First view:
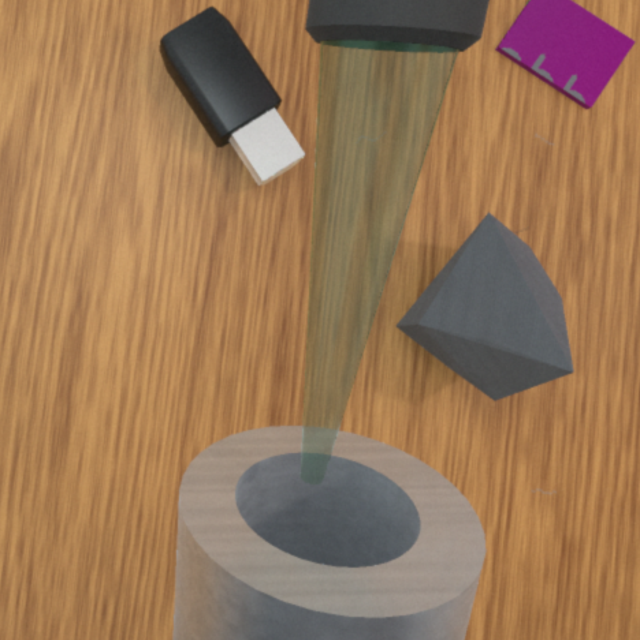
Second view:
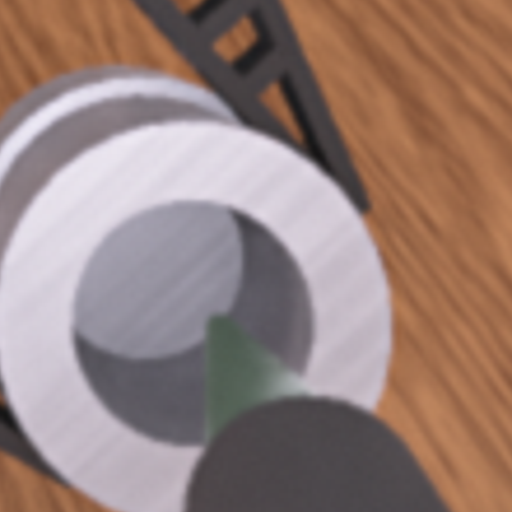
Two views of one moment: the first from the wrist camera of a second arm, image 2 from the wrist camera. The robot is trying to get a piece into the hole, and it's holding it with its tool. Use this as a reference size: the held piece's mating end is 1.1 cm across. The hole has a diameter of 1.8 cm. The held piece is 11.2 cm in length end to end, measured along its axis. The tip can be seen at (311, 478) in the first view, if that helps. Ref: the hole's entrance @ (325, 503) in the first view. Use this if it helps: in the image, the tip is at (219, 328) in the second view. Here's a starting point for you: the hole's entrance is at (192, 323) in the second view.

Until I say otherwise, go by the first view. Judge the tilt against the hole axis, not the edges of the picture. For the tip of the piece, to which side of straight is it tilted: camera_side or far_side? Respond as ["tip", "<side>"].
["tip", "camera_side"]
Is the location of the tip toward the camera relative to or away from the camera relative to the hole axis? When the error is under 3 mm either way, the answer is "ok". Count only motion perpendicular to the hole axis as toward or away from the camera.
ok
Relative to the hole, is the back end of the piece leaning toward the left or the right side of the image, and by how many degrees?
Toward the right side, 2 degrees
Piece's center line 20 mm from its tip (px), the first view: (344, 289)
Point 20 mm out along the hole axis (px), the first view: (349, 321)
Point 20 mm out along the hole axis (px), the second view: (225, 366)
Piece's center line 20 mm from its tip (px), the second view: (255, 405)
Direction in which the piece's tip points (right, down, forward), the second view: [0.01, 0.00, 1.00]
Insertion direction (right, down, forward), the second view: [0.01, 0.10, 0.99]
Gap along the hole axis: 2 mm
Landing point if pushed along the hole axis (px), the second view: (216, 323)
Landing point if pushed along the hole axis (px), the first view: (309, 496)
